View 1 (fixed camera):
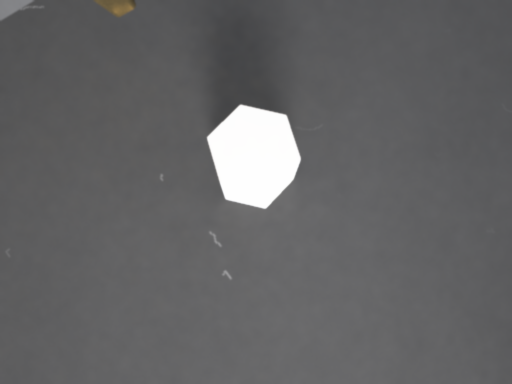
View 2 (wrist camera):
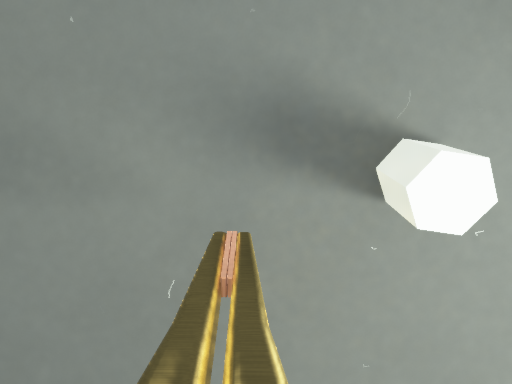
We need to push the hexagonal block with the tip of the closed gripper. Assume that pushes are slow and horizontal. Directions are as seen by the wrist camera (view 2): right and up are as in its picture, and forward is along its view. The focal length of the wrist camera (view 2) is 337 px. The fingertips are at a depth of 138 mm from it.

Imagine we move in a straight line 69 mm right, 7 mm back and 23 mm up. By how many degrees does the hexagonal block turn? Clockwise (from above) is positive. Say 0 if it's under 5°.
18

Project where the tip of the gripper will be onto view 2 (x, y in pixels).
[409, 182]

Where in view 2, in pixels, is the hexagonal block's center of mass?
[430, 182]

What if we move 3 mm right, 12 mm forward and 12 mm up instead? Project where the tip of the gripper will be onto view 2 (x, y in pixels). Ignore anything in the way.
[241, 208]
